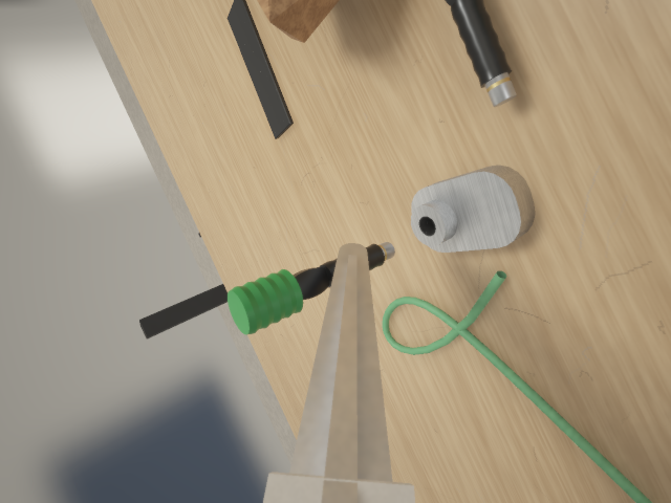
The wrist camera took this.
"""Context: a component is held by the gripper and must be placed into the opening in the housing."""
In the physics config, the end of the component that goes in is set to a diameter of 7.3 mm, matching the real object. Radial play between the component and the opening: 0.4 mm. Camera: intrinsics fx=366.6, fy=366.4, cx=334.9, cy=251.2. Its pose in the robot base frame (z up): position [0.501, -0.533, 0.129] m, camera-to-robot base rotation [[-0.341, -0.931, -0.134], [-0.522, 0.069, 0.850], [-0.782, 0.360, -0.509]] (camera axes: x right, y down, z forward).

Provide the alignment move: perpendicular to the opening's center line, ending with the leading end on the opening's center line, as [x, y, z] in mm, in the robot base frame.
[4.4, -12.1, 0.0]
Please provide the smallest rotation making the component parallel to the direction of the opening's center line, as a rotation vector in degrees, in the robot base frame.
[-3, -4, 0]
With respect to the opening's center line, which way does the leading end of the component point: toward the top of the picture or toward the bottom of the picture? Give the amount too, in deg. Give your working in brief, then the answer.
Leading end at x=388, y=249
50 mm back along its center line: x=290, y=290
If it were straight, that would be at x=289, y=299
The difference has a component of 7.7 px toward the top of the picture
At about 2.83 px/mm, that's 7.7 / 2.83 = 2.7 mm
Its back end leans asin(2.7 / 50) = 3° that way, so its leading end points toward the bottom of the picture
Answer: down, 3°
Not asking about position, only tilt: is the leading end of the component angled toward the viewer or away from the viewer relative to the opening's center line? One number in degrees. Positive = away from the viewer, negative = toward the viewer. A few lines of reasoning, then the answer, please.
If it were straight, the component would be seen about 52° from end-on
It's seen about 48° from end-on
Its back end leans 52 - 48 = 4° toward the viewer, so its leading end points away from the viewer
Answer: 4
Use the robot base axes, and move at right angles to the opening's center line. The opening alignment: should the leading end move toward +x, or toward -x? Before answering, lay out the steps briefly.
Move toward the bottom of the picture ≈ -1.6 mm, along [-0.98, -0.22, 0.00]
Move away from the viewer ≈ -12.8 mm, along [-0.22, 0.98, 0.00]
x: -1.6 × -0.98 + -12.8 × -0.22 = 4.4 mm
Answer: +x
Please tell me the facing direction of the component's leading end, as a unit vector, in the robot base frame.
[-0.07, 0.06, -1.00]
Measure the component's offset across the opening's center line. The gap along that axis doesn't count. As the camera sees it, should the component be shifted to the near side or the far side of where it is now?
the near side
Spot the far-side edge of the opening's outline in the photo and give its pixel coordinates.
x=421, y=229
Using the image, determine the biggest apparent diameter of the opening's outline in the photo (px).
20 px
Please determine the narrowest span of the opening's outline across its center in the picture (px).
14 px
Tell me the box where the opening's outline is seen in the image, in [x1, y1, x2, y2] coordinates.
[419, 217, 435, 235]
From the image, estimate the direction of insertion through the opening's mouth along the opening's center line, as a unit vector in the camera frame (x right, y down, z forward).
[0.78, -0.36, 0.51]
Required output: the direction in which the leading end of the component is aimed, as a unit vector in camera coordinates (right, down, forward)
[0.77, -0.29, 0.57]
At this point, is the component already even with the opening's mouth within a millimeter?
no
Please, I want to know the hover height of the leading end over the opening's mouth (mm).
13.4 mm
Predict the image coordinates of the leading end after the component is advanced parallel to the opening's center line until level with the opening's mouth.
x=410, y=239
